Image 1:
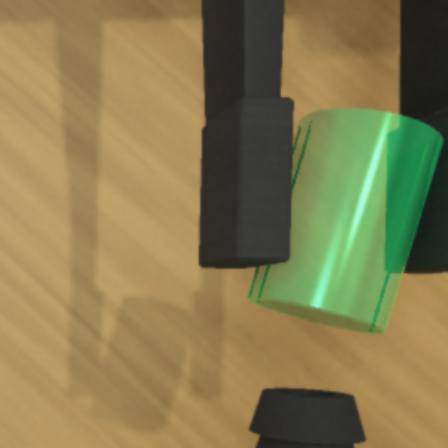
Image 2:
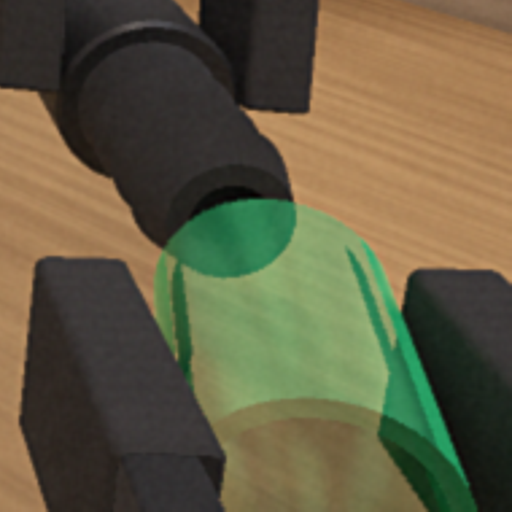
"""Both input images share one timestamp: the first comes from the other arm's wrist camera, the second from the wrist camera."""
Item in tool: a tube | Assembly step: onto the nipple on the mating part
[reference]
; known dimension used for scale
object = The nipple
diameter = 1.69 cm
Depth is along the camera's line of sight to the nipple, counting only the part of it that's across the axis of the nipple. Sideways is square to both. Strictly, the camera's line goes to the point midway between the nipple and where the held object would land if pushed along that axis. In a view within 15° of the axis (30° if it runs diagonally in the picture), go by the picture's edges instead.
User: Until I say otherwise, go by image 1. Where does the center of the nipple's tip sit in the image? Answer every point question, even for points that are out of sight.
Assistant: (307, 392)
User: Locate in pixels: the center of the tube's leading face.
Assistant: (312, 315)
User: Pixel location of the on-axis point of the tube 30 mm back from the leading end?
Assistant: (367, 134)
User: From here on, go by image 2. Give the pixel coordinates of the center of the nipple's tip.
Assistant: (230, 222)
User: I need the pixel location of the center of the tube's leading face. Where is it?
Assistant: (269, 296)
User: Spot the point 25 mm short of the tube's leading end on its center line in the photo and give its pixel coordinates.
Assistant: (309, 473)
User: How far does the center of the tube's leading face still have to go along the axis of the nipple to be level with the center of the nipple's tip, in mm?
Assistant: 12.2 mm
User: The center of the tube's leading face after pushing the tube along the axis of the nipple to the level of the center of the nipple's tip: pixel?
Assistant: (221, 228)
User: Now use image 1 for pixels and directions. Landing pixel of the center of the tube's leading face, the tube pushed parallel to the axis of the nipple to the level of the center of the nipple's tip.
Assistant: (310, 392)
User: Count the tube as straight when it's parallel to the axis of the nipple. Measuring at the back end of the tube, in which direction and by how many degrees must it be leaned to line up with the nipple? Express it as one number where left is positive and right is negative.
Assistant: +13°
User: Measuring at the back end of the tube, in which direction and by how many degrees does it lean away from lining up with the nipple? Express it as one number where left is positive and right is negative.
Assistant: -13°
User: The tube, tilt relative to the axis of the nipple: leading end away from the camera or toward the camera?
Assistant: toward
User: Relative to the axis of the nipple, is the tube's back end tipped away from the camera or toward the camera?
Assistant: away
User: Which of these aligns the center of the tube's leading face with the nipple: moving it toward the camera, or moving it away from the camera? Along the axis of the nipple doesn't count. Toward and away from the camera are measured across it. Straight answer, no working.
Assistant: toward
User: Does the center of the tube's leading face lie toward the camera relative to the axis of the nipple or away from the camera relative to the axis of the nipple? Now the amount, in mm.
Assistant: away, 1.0 mm
